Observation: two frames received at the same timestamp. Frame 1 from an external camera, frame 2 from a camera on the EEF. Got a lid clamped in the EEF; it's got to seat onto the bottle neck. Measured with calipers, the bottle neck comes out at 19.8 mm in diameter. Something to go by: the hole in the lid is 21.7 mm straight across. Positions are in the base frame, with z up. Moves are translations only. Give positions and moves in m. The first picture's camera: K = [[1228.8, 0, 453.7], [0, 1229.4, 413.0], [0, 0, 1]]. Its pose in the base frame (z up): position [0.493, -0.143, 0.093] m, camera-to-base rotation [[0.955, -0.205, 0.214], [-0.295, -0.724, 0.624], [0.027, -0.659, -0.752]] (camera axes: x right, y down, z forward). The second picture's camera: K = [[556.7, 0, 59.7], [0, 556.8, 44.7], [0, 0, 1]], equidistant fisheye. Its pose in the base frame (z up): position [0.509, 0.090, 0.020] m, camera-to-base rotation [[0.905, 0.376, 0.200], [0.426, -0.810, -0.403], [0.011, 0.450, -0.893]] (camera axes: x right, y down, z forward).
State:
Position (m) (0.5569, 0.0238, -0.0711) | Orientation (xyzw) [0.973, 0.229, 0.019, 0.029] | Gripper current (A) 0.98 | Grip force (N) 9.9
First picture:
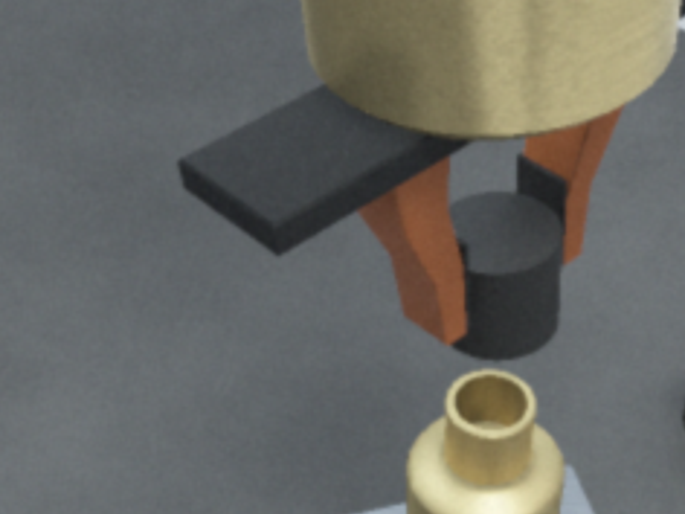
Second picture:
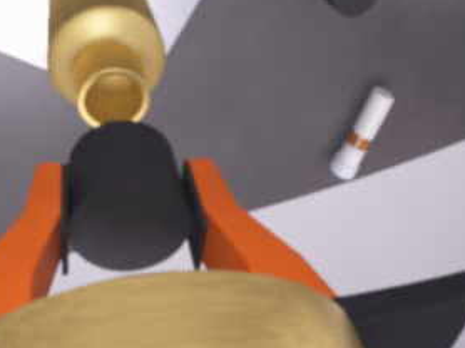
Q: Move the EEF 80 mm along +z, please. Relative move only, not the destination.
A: (0.0000, 0.0000, 0.0800)
